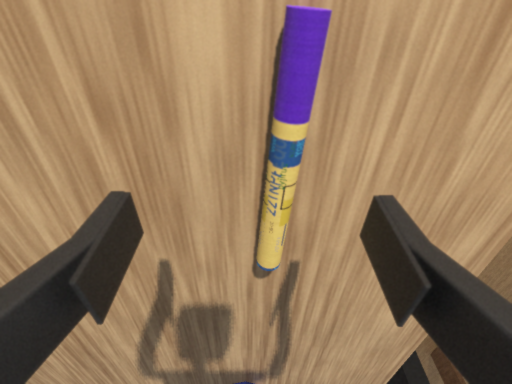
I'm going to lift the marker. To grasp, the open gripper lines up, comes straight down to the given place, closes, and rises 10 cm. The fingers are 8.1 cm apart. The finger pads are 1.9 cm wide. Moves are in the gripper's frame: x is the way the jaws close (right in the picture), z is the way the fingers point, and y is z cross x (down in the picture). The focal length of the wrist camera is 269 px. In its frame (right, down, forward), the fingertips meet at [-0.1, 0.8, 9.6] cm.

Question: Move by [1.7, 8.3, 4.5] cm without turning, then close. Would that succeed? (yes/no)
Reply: yes

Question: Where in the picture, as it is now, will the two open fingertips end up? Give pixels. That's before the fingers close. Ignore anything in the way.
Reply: [217, 261] and [336, 262]

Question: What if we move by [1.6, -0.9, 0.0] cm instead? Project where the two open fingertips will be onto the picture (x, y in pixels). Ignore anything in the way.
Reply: [178, 194] and [418, 197]

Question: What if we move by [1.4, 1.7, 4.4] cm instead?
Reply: [202, 181] and [357, 183]
